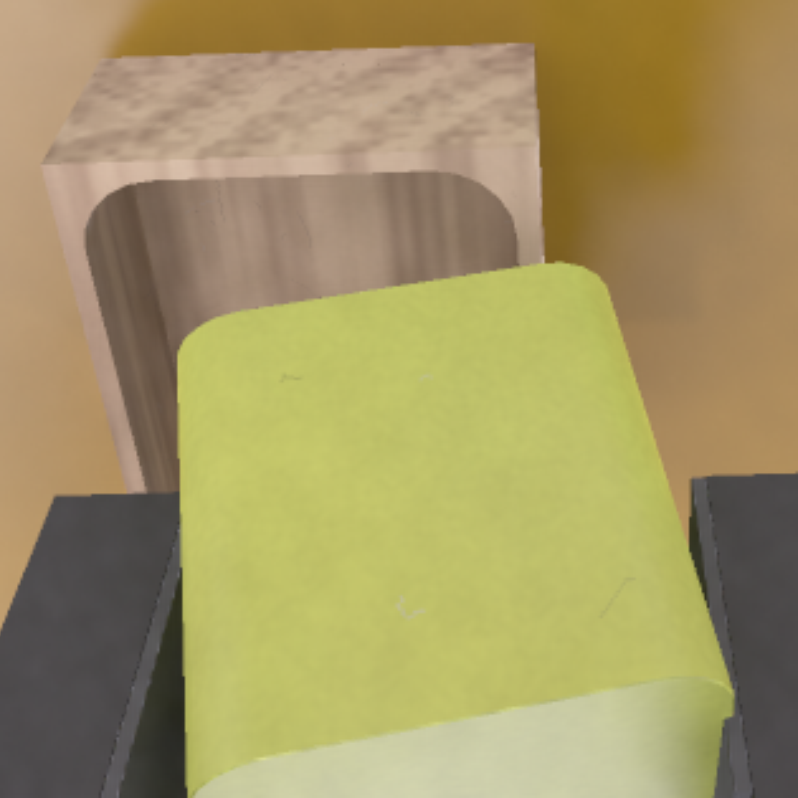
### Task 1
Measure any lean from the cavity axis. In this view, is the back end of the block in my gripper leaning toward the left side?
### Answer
No
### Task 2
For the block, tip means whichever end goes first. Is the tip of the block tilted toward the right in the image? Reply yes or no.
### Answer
no
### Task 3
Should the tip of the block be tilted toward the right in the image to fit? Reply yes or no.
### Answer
yes
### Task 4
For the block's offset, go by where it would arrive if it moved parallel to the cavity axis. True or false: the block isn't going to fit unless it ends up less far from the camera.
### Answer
False
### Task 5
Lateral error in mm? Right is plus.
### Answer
7.8 mm
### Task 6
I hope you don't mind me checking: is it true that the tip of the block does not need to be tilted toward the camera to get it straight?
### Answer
Yes
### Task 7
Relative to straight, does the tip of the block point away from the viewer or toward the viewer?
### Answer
toward
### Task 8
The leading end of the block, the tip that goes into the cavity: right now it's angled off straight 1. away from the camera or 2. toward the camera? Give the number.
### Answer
2
